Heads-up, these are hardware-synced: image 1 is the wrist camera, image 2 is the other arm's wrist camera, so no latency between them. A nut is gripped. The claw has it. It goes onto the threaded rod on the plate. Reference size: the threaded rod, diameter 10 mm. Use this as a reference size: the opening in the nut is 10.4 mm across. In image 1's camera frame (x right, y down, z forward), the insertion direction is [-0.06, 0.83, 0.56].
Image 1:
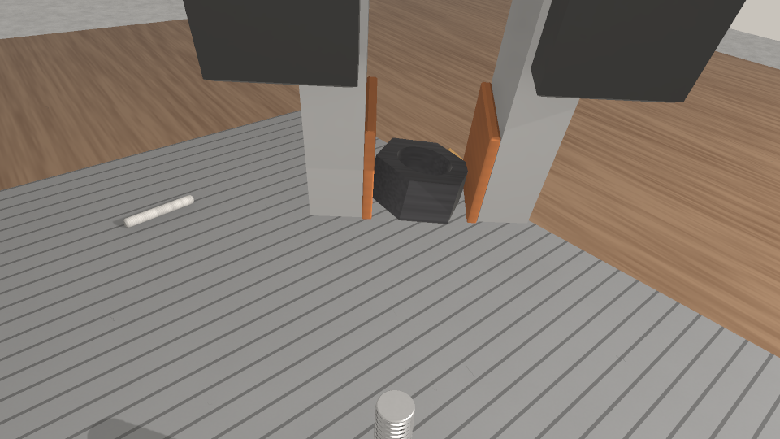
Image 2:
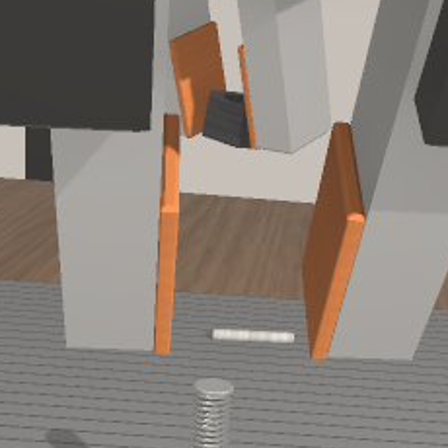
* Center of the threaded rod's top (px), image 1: (395, 405)
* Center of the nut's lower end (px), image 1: (413, 198)
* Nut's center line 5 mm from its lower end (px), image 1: (420, 176)
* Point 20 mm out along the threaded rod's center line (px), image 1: (401, 348)
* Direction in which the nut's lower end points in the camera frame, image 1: [-0.21, 0.81, 0.54]
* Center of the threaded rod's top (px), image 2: (213, 385)
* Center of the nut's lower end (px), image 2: (238, 138)
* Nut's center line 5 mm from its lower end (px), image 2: (242, 116)
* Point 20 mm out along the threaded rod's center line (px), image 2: (219, 305)
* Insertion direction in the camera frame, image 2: [-0.06, 0.94, 0.34]
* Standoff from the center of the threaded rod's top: 58 mm
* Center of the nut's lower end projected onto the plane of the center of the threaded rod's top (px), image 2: (220, 382)
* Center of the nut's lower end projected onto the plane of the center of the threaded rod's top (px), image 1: (395, 396)
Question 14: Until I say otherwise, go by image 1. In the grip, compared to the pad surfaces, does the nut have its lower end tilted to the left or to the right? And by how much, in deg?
Left, 9°
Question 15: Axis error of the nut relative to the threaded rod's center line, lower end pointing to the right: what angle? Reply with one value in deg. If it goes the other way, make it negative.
-9
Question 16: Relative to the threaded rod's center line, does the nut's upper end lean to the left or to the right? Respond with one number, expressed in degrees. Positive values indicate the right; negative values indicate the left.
9
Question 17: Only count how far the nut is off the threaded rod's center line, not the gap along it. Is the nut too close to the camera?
No.
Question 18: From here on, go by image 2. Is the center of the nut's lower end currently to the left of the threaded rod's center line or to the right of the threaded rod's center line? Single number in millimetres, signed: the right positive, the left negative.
2
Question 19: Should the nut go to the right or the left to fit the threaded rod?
It should go to the left.
